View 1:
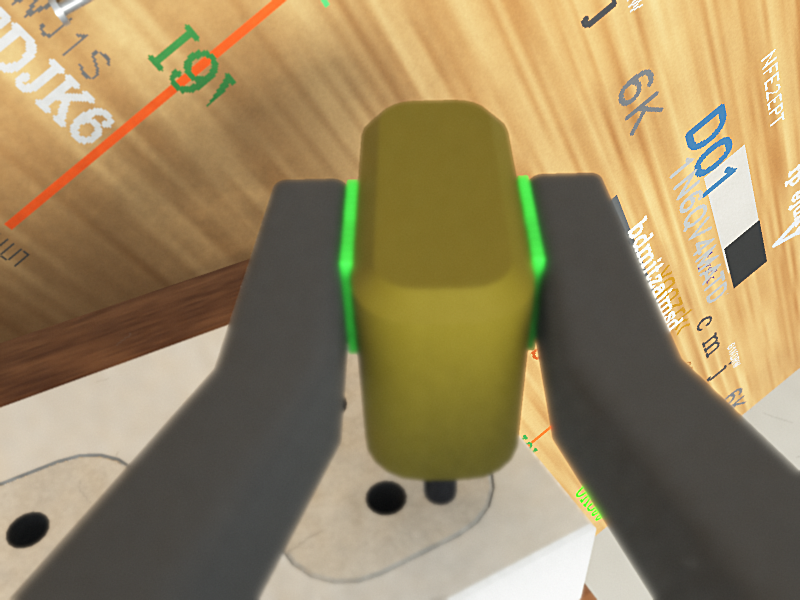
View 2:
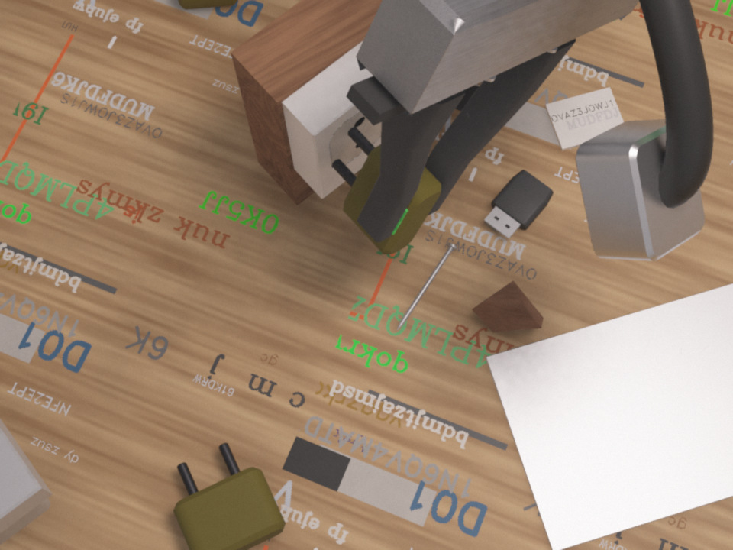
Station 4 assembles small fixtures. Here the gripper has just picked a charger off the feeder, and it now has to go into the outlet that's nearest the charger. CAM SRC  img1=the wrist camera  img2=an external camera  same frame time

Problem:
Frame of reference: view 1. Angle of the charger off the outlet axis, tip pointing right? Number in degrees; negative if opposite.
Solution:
0
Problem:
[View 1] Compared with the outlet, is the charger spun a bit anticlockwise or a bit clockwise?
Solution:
clockwise
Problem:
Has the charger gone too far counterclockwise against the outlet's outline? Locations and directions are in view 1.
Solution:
No
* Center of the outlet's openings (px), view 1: (355, 449)
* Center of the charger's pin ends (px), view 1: (438, 437)
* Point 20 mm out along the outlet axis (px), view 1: (345, 351)
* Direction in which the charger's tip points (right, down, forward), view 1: [0.03, 0.74, 0.67]
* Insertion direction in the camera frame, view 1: [0.03, 0.74, 0.67]
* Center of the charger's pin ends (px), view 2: (343, 146)
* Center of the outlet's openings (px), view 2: (360, 132)
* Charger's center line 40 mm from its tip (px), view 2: (409, 217)
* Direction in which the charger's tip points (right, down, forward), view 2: [-0.65, -0.72, 0.26]
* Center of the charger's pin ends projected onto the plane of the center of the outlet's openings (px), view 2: (339, 142)
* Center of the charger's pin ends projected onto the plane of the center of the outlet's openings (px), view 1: (438, 446)
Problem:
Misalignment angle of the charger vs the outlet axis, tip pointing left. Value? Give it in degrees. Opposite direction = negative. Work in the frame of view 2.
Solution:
0
